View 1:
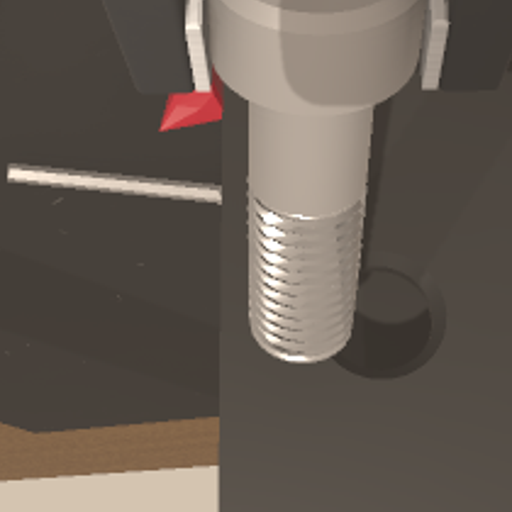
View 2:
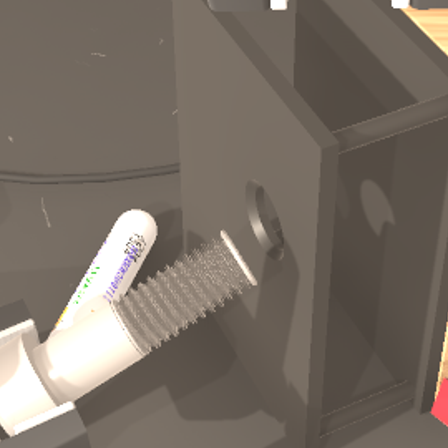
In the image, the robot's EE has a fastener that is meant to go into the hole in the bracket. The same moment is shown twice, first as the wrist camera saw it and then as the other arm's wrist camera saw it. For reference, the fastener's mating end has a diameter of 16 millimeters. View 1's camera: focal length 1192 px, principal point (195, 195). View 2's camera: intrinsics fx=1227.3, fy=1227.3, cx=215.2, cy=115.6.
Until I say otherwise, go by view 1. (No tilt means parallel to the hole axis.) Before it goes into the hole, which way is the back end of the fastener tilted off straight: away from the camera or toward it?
The back end is tilted 21.8° away from the camera.
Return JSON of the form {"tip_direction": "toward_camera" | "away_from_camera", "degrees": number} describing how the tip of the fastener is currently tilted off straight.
{"tip_direction": "toward_camera", "degrees": 21.8}
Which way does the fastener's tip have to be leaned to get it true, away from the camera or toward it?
Away
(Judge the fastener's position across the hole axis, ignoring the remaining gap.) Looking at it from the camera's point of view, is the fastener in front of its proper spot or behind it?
front
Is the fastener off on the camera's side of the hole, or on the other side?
the camera's side
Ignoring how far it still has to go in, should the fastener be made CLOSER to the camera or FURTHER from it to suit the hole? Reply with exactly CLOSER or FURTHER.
FURTHER
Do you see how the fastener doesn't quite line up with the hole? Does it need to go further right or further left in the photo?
It needs to go further right.
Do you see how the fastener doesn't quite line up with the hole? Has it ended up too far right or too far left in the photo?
It's ended up too far left.
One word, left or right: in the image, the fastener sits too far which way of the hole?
left
